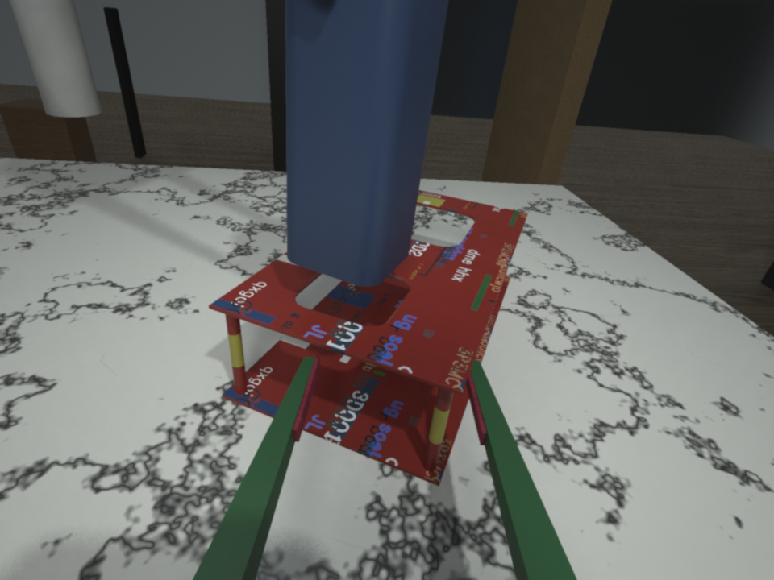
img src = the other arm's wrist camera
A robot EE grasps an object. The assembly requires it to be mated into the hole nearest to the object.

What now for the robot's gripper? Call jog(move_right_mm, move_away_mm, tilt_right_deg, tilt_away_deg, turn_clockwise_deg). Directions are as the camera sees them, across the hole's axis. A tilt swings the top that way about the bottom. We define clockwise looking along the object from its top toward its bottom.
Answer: jog(2.5, 0.7, -2, 0, -2)

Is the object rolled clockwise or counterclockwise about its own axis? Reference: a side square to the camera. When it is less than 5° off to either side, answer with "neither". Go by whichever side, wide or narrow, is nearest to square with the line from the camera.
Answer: Clockwise
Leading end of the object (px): (350, 254)
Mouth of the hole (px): (354, 290)
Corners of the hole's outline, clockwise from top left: (287, 299), (335, 259), (415, 281), (380, 329)
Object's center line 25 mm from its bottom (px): (355, 191)
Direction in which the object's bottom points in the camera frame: [-0.11, 0.85, 0.52]
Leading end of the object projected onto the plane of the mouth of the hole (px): (348, 290)
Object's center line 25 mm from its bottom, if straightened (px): (353, 191)
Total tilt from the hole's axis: 1.5°
